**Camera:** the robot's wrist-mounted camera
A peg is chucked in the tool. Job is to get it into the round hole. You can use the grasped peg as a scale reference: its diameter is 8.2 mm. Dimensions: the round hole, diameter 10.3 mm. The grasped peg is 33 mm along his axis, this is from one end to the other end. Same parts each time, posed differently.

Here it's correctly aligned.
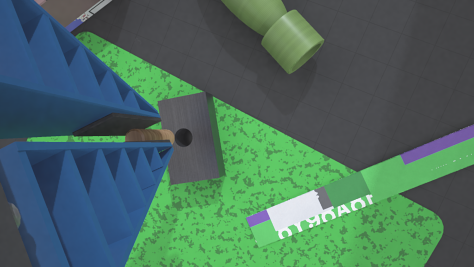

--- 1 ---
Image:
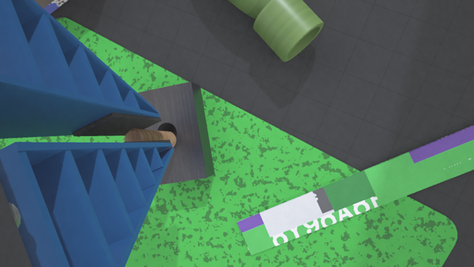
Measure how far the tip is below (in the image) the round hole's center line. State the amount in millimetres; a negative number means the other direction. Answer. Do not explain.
3.4
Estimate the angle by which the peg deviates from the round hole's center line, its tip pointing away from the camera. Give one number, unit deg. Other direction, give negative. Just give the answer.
-2
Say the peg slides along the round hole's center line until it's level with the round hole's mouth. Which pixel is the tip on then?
(171, 140)
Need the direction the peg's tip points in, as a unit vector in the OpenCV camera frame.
[0.22, 0.03, 0.98]

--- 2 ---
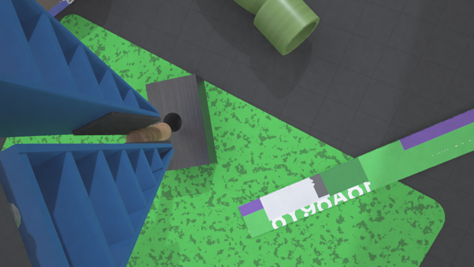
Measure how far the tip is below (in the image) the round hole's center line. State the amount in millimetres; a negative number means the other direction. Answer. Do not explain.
4.6
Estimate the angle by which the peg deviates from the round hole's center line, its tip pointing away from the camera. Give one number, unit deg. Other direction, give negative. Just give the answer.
4
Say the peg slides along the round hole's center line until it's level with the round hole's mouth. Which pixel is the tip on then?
(174, 131)
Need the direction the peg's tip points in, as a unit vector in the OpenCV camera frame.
[0.11, -0.13, 0.99]

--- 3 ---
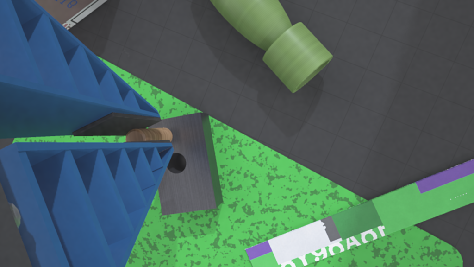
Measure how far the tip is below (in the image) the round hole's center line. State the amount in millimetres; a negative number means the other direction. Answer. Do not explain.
-13.6
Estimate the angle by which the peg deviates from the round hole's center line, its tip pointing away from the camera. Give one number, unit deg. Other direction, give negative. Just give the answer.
2
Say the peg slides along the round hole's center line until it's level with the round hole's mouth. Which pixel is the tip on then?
(168, 136)
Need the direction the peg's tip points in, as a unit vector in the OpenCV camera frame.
[0.13, -0.03, 0.99]
